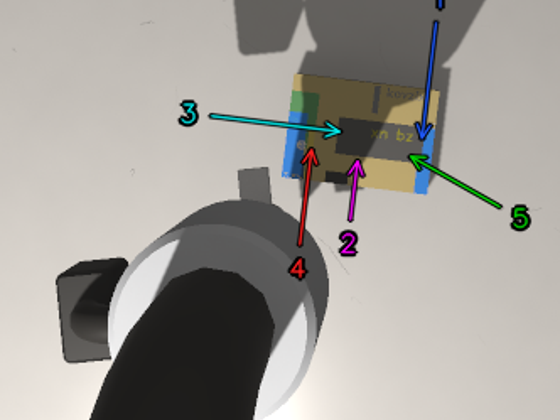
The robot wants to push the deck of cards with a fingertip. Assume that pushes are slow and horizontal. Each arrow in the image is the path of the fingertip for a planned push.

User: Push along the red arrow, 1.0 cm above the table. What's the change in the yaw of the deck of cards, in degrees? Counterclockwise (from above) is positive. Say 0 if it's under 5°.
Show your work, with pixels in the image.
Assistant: The push goes from (299, 244) to (311, 150).
In the image, it goes mostly up.
The center of mass is at (361, 132).
The push's line passes left of the center of mass.
Pushing up, left of the center of mass, turns it clockwise.
Answer: -21
